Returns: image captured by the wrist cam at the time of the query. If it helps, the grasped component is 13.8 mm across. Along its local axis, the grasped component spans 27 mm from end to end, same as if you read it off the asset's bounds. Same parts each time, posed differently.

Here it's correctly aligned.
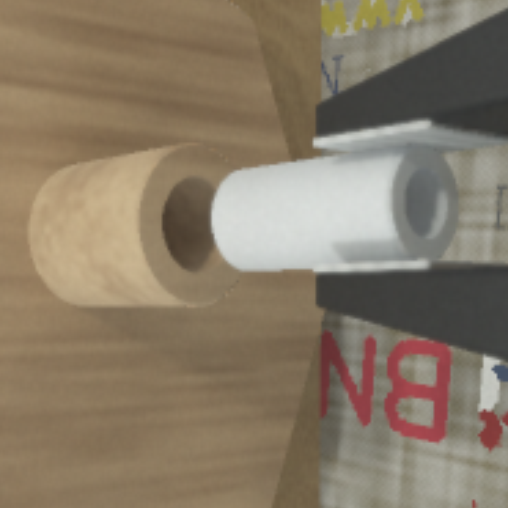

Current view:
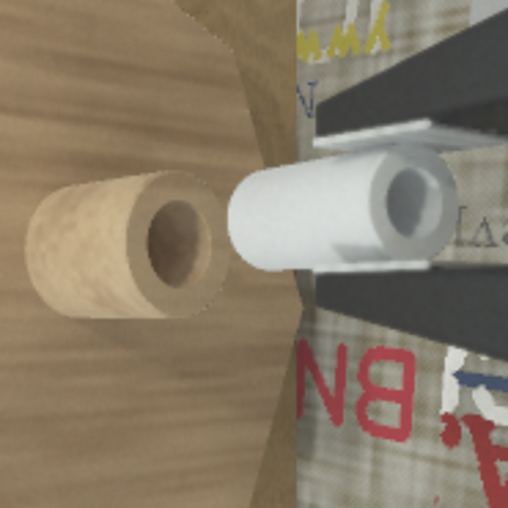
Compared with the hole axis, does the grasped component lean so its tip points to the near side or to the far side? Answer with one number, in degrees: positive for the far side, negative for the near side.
13.1
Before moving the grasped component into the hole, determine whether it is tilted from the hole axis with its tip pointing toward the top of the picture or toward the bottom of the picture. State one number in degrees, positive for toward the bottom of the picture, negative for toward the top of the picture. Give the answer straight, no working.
0.8
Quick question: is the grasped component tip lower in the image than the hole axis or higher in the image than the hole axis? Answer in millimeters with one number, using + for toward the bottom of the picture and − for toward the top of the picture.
-2.5
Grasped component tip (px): [270, 220]
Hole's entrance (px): [180, 244]
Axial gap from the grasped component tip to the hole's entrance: 21.6 mm

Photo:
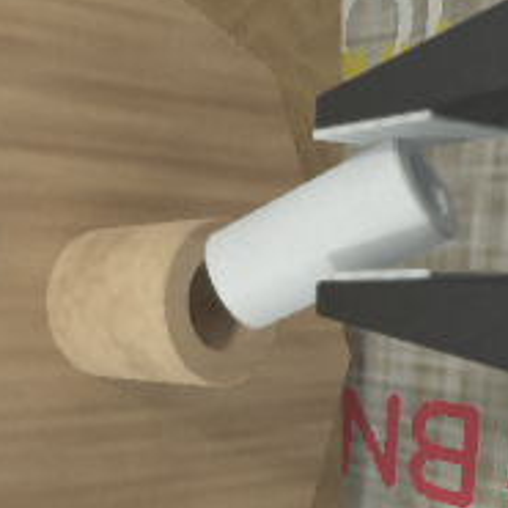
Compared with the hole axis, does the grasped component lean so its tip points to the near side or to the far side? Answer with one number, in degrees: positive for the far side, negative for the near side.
-14.5
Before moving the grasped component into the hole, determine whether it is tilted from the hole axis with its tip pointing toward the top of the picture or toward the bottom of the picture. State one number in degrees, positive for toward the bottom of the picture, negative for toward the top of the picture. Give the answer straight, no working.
23.3
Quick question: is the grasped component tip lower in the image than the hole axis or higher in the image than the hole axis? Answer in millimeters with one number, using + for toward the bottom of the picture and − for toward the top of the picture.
-2.9
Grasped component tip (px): [238, 280]
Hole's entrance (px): [224, 302]
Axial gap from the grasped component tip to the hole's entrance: 5.4 mm

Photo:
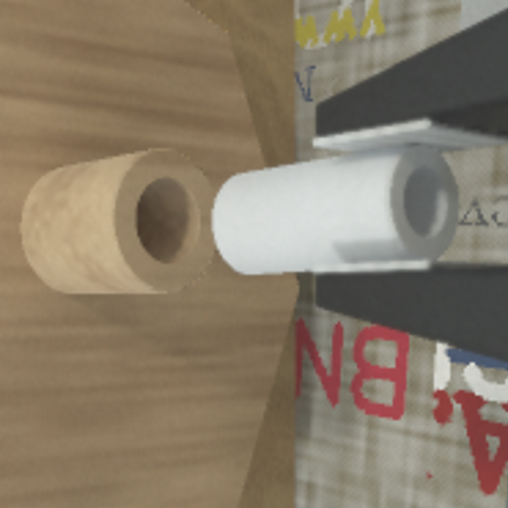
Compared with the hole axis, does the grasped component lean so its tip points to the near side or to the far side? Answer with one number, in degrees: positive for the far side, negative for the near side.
-0.4
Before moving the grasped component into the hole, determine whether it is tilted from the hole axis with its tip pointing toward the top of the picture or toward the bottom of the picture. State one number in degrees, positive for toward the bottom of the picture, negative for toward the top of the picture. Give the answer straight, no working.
1.4
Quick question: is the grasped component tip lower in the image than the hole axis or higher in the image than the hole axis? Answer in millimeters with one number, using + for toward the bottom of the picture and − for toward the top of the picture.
1.6
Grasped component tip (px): [249, 223]
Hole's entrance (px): [168, 220]
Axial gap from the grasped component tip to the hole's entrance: 25.8 mm

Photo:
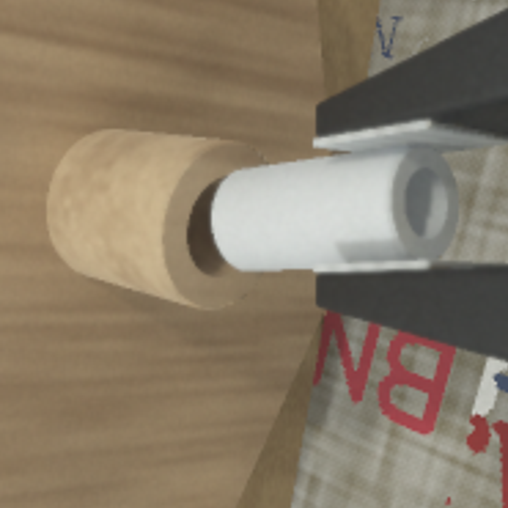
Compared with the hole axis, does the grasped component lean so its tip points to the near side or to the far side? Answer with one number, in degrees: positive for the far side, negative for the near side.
1.5
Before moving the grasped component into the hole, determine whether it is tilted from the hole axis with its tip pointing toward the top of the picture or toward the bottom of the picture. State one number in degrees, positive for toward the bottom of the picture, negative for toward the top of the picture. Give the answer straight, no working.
12.0
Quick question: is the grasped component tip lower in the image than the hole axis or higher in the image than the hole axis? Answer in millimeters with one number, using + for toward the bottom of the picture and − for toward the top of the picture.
-1.5
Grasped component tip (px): [247, 220]
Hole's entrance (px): [224, 227]
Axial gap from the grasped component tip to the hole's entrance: 2.9 mm

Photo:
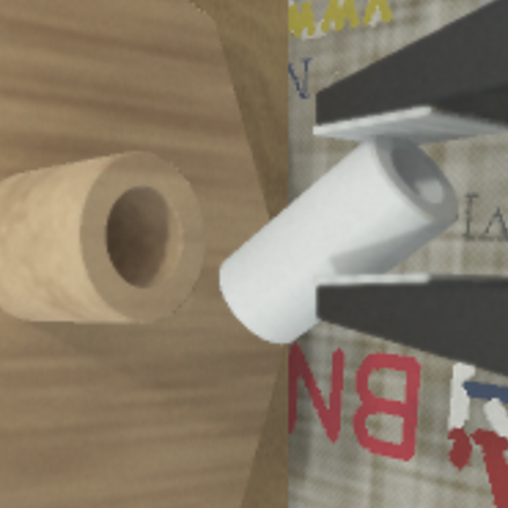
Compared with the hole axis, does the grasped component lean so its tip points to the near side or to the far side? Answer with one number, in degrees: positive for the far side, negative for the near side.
-4.3
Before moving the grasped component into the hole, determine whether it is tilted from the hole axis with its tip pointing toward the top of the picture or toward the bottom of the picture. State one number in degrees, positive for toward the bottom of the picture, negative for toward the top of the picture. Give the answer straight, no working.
32.0
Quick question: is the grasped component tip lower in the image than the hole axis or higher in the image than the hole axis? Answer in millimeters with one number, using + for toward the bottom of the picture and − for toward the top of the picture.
9.0
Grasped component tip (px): [260, 299]
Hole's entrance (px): [145, 237]
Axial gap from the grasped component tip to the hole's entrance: 10.9 mm
